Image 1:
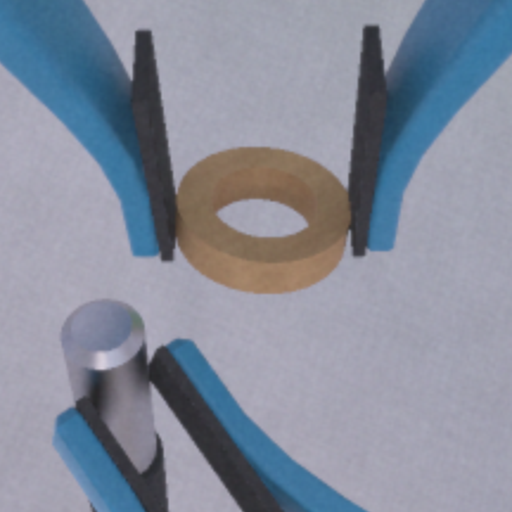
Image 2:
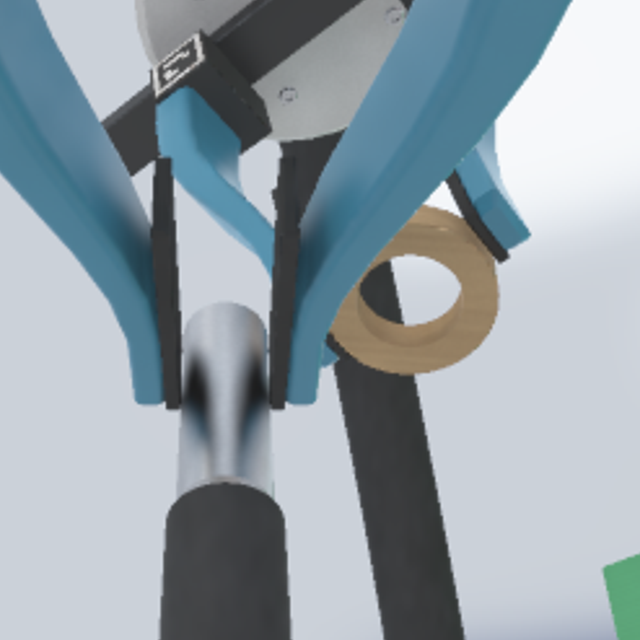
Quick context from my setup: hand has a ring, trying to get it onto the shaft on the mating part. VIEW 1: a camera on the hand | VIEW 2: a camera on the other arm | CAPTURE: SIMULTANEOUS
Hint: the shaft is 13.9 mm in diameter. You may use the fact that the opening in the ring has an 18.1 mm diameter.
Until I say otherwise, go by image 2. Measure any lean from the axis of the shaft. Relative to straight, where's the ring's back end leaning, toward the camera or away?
It's leaning away from the camera.
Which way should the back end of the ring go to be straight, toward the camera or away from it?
Toward the camera, by 5°.
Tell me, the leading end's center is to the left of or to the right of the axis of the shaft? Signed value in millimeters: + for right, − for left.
31.5
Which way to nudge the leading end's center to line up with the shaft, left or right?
left
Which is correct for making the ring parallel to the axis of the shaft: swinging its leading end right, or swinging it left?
right
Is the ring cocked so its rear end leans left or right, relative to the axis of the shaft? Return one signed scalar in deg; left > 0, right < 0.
-7
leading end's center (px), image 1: [260, 233]
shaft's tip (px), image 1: [101, 326]
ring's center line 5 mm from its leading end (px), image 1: [263, 212]
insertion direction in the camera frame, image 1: [-0.04, 0.64, 0.77]
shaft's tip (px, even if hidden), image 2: [225, 328]
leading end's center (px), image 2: [409, 302]
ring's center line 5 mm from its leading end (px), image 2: [409, 288]
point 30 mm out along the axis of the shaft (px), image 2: [225, 235]
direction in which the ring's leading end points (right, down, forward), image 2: [-0.14, 0.55, -0.83]
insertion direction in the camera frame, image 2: [0.00, 0.61, -0.79]
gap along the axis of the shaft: 3.5 mm
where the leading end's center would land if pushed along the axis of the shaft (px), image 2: [412, 314]
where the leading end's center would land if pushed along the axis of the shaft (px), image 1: [260, 245]
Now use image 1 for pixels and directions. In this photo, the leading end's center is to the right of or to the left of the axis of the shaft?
right
